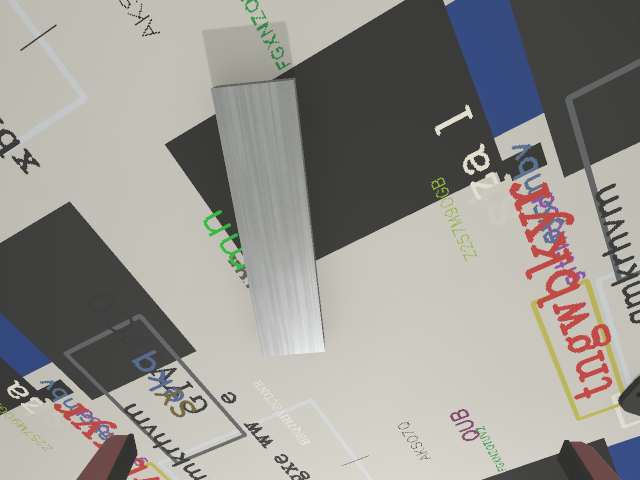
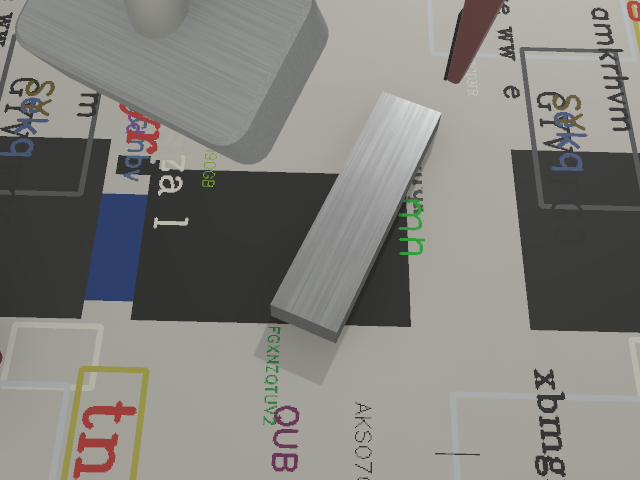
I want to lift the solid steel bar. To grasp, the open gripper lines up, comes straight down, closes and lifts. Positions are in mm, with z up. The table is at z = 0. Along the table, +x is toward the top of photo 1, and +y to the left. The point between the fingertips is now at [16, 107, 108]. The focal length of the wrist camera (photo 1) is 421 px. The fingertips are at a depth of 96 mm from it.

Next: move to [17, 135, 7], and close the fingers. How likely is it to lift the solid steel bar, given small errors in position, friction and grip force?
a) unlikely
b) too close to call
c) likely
c

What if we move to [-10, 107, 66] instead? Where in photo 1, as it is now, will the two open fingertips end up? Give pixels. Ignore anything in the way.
[197, 389] and [478, 394]

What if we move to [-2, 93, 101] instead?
[213, 468] and [583, 473]

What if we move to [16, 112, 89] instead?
[147, 381] and [506, 387]

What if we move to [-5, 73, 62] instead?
[297, 370] and [573, 374]
